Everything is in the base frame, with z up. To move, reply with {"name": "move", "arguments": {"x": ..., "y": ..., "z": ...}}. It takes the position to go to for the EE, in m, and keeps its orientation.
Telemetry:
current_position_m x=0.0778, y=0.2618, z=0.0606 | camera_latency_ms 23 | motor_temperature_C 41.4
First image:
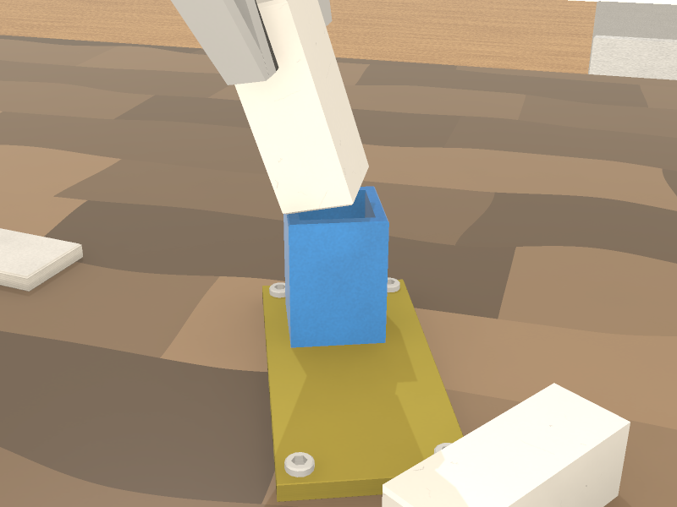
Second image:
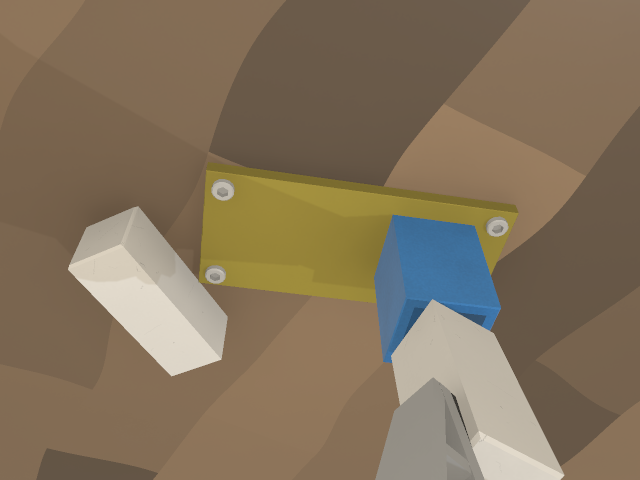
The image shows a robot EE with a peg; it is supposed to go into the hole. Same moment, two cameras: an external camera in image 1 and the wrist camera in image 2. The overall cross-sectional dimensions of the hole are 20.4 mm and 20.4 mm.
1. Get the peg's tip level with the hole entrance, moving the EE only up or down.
{"name": "move", "arguments": {"x": 0.0778, "y": 0.2618, "z": 0.0565}}
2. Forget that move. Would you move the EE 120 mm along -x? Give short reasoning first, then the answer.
Now at x=0.0778, y=0.2618, z=0.0606
Move by x=-0.1200, y=0.0000, z=0.0000
x: 0.0778 - 0.1200 = -0.0422
y: 0.2618 + 0.0000 = 0.2618
z: 0.0606 + 0.0000 = 0.0606
Final answer: {"name": "move", "arguments": {"x": -0.0422, "y": 0.2618, "z": 0.0606}}
